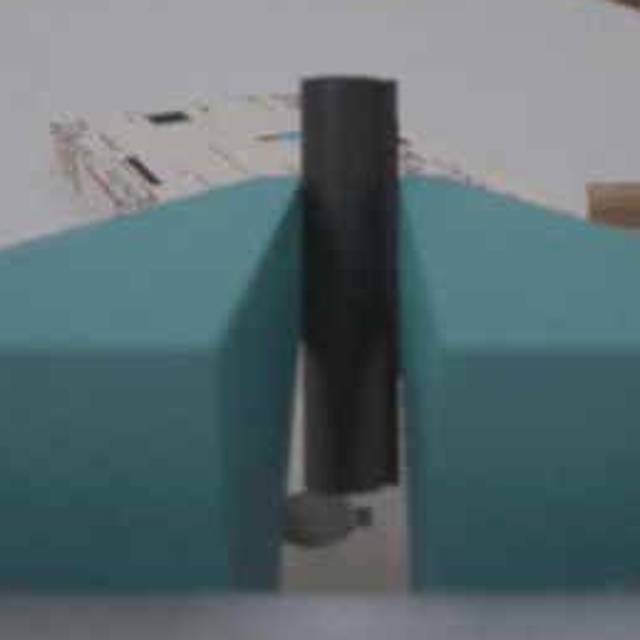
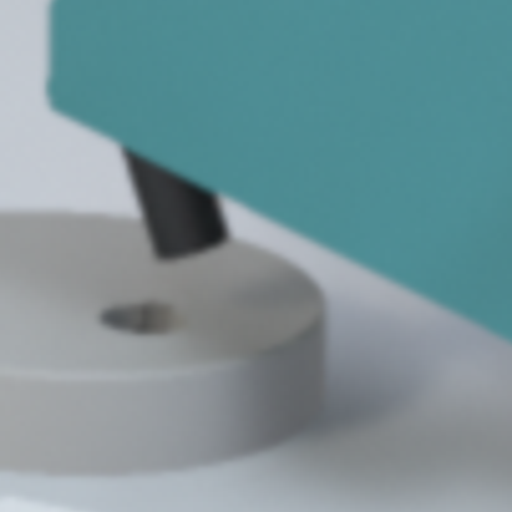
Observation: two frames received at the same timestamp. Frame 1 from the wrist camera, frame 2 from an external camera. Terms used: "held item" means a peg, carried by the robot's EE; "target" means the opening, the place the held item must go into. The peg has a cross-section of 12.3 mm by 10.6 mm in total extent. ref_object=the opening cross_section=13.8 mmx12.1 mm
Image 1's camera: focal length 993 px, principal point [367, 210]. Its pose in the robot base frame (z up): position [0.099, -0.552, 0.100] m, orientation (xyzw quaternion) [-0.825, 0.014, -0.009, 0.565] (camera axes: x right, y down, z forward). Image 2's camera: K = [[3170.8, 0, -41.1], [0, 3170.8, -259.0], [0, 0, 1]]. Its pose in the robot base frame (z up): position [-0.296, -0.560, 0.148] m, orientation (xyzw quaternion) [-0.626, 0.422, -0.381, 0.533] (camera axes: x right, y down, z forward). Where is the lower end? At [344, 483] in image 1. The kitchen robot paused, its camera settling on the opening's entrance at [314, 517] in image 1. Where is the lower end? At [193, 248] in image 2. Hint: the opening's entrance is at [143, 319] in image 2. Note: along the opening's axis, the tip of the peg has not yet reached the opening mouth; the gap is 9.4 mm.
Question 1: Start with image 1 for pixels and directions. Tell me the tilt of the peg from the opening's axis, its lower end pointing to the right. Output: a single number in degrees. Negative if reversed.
-1

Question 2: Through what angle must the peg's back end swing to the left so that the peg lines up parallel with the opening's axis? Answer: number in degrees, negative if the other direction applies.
1

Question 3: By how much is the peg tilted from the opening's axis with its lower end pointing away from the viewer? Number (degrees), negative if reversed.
-21

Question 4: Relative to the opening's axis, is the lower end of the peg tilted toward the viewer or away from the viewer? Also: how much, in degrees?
Toward, 21°

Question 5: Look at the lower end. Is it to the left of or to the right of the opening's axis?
Right

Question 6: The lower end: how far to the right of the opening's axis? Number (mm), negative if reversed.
4.1

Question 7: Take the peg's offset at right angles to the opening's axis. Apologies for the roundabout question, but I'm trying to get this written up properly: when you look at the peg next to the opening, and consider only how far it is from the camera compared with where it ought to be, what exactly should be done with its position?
Move it farther from the camera

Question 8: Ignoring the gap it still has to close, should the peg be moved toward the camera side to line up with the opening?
No

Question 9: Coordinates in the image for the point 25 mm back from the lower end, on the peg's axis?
[343, 285]

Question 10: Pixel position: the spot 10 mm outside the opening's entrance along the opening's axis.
[312, 454]

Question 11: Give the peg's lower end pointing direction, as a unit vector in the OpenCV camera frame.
[0.01, 1.00, 0.00]

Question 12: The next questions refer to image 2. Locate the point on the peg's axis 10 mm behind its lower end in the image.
[170, 176]

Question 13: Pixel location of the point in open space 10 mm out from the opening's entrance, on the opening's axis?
[146, 247]

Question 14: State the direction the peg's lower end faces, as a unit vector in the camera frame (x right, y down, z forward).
[0.31, 0.95, 0.00]

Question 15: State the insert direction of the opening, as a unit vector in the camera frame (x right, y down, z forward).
[-0.03, 0.99, 0.14]

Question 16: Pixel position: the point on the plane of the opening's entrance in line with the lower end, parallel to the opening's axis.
[191, 316]

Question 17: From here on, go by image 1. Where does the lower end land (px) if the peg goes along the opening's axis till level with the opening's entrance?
[345, 544]

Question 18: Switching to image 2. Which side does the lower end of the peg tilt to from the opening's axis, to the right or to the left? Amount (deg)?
Right, 20°

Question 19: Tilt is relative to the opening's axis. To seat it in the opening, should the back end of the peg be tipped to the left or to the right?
right
